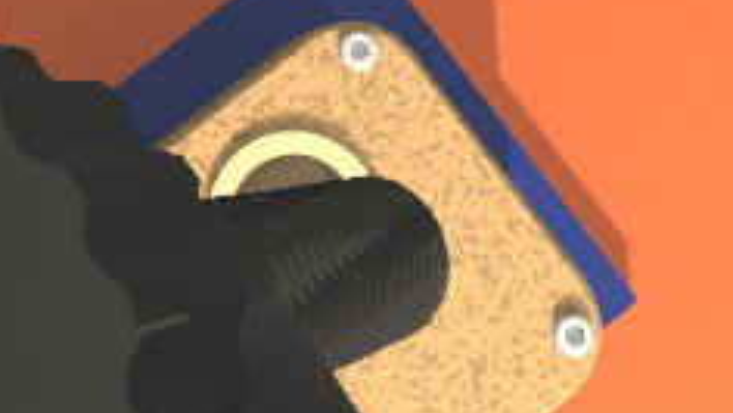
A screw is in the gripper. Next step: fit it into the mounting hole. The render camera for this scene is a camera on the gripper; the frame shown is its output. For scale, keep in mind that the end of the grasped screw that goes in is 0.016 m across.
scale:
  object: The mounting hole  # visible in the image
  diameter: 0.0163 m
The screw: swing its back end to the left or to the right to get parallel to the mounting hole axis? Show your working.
Tip at (373, 258)
50 mm back along its center line: (150, 323)
If it were straight, that would be at (443, 332)
The difference has a component of 289.8 px to the left
At about 14.29 px/mm, that's 289.8 / 14.29 = 20.3 mm
Its back end leans asin(20.3 / 50) = 24° that way, so its tip points to the right
Final answer: right
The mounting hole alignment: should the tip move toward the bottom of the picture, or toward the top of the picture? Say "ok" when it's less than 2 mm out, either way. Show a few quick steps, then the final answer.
Tip at (373, 258), mounting hole at (294, 222)
Gap along the axis ≈ 47.0 mm
Pushed straight in, it lands at (336, 219)
Its miss has a component of 2.4 px toward the top of the picture
Scale that way ≈ 8.48 px/mm
Offset = 2.4 / 8.48 = 0.3 mm
Final answer: ok
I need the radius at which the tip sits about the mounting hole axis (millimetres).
5.1 mm
